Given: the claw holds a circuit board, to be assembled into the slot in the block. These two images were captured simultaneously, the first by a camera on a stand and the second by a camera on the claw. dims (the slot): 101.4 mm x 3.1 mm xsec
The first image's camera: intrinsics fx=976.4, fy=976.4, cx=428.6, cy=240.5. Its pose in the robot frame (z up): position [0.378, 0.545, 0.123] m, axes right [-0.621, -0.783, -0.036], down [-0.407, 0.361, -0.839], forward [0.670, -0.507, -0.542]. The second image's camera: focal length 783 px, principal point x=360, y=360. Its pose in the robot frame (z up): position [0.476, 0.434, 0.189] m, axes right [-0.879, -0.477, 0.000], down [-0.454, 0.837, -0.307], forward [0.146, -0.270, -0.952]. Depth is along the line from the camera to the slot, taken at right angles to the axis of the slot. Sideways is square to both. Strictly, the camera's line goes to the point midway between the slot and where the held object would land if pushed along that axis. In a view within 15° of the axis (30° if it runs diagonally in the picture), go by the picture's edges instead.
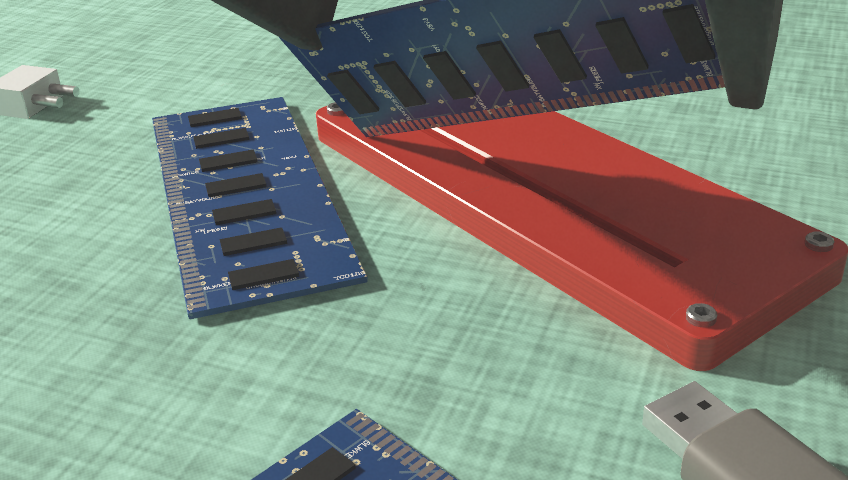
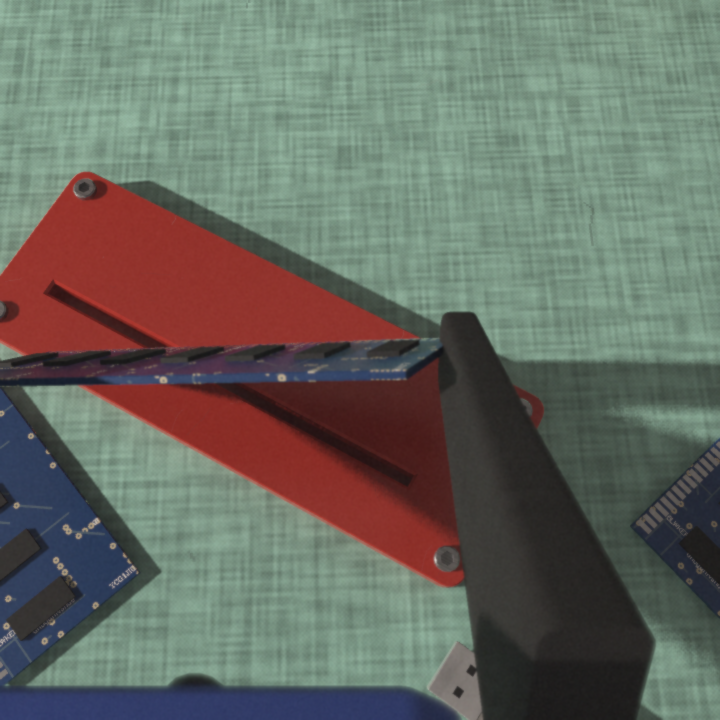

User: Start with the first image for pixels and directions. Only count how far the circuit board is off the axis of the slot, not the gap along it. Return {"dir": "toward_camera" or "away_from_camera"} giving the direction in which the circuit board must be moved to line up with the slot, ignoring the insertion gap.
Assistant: {"dir": "toward_camera"}

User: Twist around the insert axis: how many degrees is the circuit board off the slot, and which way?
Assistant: 28°, counterclockwise

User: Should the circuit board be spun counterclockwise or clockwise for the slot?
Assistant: Clockwise

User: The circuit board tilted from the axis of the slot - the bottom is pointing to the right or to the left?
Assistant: Right

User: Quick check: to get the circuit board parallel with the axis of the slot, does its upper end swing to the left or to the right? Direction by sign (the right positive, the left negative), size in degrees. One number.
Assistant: 26

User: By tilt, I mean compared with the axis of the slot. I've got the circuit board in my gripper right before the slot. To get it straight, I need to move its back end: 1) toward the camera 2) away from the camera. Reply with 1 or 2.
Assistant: 2

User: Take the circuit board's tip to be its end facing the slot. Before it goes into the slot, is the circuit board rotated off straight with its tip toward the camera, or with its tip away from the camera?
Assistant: It's rotated with its tip away from the camera.
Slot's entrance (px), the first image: x=512, y=173
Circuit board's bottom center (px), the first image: x=537, y=111
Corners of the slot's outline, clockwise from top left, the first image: x=386, y=110, x=395, y=107, x=679, y=256, x=669, y=262
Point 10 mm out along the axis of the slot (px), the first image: x=513, y=136
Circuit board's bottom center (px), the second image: x=234, y=348
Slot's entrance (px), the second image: x=223, y=380
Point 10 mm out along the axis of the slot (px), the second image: x=216, y=367
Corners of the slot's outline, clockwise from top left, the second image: x=58, y=284, x=409, y=472, x=403, y=483, x=50, y=294
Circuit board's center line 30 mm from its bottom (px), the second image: x=159, y=371
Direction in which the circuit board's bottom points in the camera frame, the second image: [0.32, -0.16, 0.94]
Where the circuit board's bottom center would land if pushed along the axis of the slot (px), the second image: x=244, y=369
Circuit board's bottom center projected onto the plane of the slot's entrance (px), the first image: x=535, y=172

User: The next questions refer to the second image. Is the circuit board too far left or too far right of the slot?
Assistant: right

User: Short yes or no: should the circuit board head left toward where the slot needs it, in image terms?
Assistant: Yes
